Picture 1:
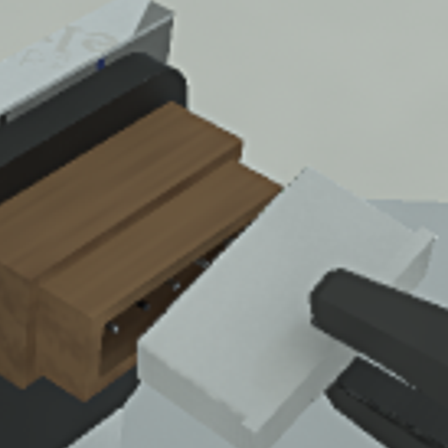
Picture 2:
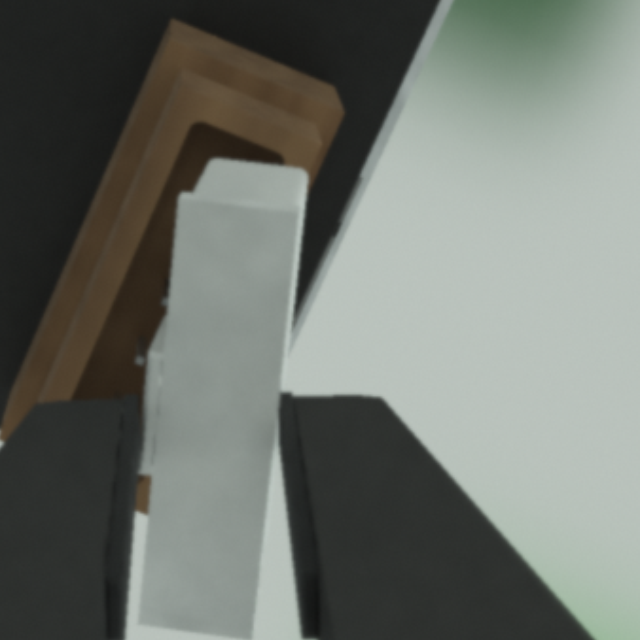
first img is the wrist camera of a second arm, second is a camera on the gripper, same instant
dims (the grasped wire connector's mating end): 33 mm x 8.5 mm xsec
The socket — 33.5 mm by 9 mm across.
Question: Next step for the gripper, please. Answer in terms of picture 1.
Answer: Tilt the grasped wire connector's back end 3.7 degrees up in the image and 5.8 degrees closer to the camera, pivoting on its leading end. Roll it 17.7 degrees clockwise, as seen from its back end. Move the grasped wire connector 4.5 mm down in the image and 4.9 mm farther from the camera. Then slide it straight in.
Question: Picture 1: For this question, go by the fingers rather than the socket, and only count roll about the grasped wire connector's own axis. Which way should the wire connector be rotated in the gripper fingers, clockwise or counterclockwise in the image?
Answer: Counterclockwise
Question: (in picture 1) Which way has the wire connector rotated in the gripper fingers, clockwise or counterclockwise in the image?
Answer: Clockwise
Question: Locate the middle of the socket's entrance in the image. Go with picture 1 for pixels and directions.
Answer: (186, 291)
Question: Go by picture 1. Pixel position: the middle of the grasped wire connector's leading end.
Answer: (222, 269)
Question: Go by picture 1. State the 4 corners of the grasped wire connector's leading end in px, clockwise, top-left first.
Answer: (308, 162), (303, 203), (135, 379), (135, 342)
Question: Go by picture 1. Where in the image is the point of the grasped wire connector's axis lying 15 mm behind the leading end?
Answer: (322, 337)
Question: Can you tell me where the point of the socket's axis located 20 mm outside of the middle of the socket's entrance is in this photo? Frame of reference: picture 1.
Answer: (316, 367)
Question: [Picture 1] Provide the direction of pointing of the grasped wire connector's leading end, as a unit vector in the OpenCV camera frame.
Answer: [-0.75, -0.57, 0.32]
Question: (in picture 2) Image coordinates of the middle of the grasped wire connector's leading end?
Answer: (239, 348)
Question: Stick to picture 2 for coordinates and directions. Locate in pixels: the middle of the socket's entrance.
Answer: (166, 307)
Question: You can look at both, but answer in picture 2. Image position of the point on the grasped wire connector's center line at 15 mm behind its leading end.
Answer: (220, 409)
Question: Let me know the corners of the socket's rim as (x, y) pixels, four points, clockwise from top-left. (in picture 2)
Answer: (193, 117), (289, 157), (139, 488), (47, 452)
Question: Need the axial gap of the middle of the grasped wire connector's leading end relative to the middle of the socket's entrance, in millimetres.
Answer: 5.0 mm
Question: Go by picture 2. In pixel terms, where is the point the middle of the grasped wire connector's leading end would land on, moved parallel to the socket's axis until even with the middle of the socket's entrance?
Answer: (237, 329)
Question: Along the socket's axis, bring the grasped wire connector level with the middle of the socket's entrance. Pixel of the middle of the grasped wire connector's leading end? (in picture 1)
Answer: (190, 251)
